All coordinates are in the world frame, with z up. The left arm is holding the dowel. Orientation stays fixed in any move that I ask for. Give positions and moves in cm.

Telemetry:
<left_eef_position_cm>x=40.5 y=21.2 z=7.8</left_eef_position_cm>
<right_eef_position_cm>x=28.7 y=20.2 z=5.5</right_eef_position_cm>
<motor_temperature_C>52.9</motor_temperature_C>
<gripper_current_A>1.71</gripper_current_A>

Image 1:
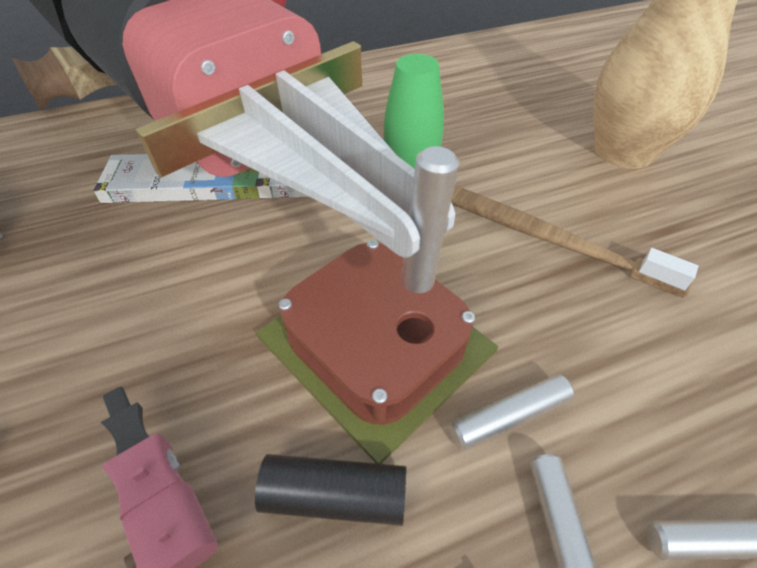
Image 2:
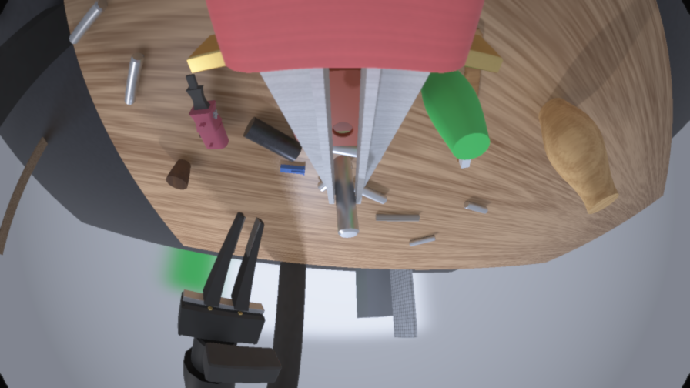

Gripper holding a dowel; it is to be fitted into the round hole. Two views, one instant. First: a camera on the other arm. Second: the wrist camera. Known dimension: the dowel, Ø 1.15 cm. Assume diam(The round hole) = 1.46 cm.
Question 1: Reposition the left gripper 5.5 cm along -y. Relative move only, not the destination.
x=0.0 y=-5.5 z=0.0
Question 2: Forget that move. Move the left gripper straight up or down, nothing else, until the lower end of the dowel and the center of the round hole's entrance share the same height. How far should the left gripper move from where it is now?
x=0.0 y=0.0 z=-2.8
